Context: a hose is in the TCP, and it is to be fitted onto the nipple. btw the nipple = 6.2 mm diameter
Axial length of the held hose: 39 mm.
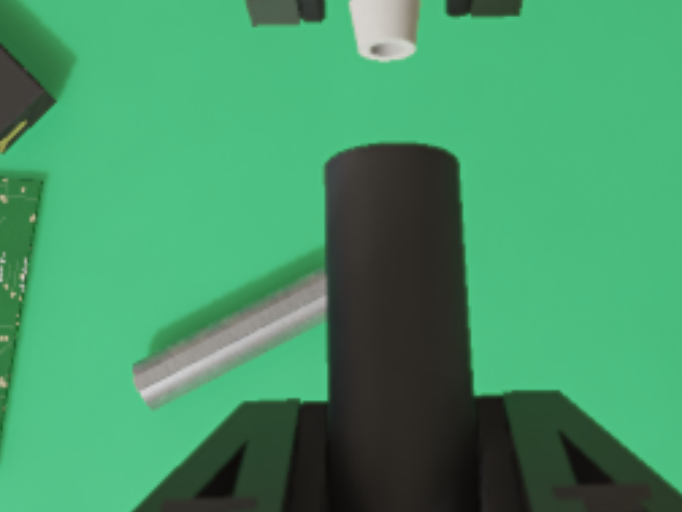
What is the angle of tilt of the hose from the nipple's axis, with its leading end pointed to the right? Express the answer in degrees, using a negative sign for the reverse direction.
0
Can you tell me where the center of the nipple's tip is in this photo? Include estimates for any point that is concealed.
(387,49)
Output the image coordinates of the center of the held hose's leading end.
(391,162)
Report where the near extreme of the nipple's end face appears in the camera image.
(386,38)
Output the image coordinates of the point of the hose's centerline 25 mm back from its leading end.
(404,489)
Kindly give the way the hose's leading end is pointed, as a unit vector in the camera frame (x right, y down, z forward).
[-0.03, -0.90, 0.44]
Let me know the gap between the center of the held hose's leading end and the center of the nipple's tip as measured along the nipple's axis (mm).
10.1 mm
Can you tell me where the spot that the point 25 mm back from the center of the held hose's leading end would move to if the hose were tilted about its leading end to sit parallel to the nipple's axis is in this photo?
(404,489)
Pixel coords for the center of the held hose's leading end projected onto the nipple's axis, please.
(391,162)
